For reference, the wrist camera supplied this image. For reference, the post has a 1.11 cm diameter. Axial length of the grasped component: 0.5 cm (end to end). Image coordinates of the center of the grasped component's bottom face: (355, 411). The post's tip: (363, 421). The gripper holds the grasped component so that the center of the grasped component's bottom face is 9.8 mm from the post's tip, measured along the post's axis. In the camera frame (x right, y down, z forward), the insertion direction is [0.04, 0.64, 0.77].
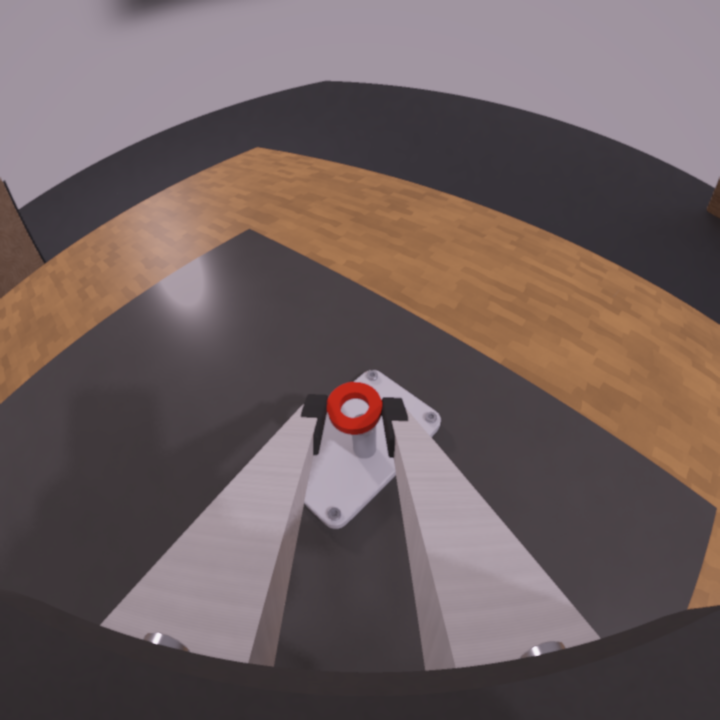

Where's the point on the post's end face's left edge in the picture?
(354, 422)
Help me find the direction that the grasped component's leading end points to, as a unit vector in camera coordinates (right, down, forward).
[0.06, 0.60, 0.79]
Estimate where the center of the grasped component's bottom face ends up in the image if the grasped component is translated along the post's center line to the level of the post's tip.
(356, 423)
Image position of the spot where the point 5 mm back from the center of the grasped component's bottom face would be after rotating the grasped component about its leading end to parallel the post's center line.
(354, 404)
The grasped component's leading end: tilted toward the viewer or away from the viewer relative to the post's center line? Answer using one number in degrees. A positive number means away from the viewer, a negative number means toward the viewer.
2.7
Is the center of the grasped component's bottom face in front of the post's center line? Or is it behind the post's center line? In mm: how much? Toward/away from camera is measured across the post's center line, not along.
in front, 1 mm
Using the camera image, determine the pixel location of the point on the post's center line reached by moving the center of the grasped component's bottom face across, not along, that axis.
(362, 409)
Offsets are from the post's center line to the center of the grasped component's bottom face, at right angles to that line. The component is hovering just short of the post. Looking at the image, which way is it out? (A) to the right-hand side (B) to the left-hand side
B
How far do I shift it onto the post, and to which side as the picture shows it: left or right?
3 mm to the right
